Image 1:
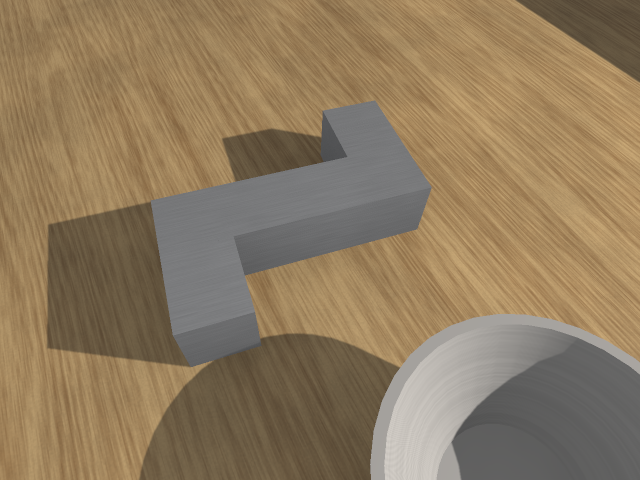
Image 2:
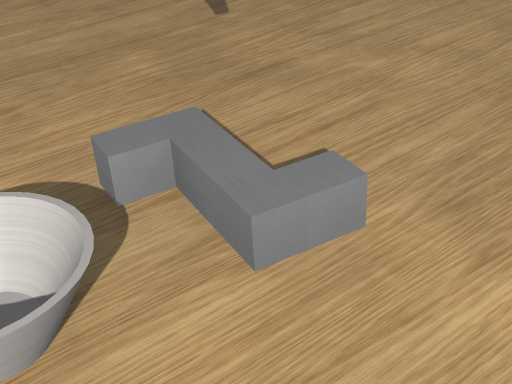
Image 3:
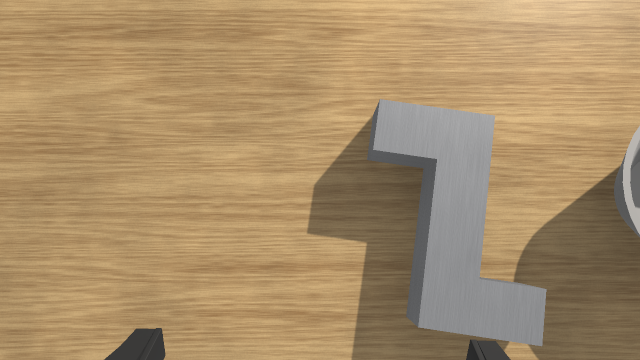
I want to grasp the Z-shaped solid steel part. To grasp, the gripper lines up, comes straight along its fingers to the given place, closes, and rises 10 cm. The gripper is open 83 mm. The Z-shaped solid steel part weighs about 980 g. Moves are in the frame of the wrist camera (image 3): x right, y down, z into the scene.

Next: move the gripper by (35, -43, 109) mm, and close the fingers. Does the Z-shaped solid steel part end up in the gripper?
No.
